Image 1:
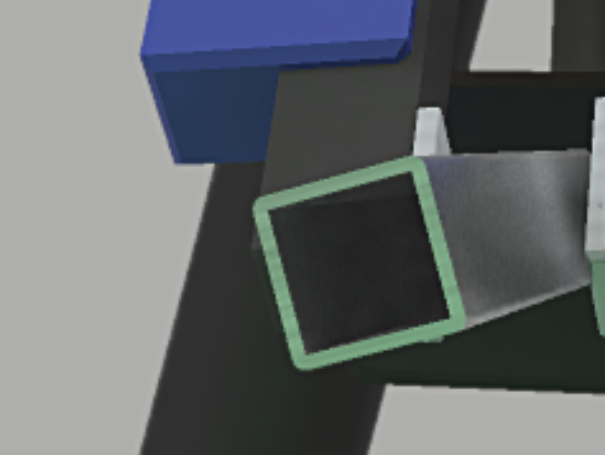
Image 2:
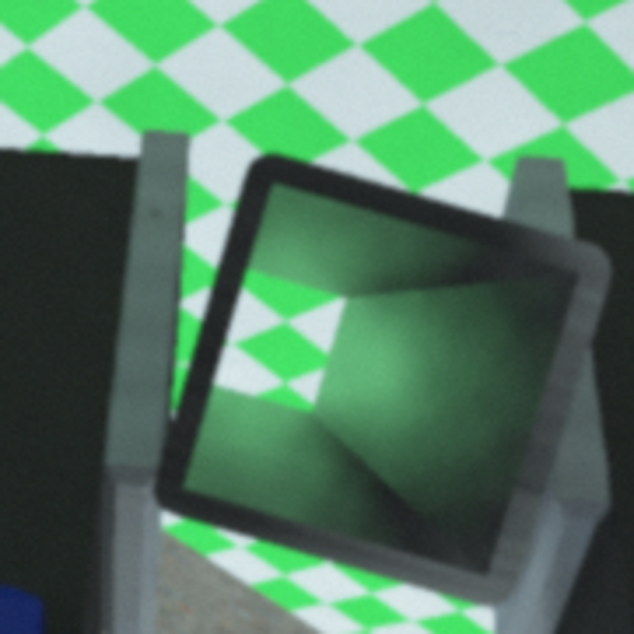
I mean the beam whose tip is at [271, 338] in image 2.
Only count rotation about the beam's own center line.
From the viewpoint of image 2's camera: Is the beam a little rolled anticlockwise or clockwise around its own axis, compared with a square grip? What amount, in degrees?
clockwise, 12°
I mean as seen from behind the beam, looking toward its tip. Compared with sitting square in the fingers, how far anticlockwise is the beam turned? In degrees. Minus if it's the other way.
-12
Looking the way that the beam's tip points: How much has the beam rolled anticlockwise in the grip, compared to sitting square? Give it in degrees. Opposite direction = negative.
-12
